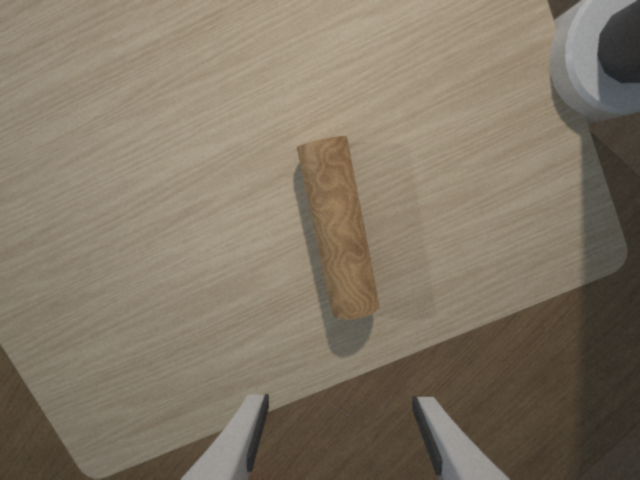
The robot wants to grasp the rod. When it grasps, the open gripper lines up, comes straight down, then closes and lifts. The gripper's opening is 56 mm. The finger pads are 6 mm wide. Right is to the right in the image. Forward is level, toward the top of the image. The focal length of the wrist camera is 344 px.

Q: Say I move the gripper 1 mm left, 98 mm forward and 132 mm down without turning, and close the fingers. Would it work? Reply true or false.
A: true

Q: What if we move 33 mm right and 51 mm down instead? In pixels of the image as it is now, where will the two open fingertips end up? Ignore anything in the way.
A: [346, 342] and [451, 343]

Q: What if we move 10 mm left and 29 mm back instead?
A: [247, 465] and [384, 467]

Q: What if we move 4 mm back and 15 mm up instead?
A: [262, 436] and [421, 439]
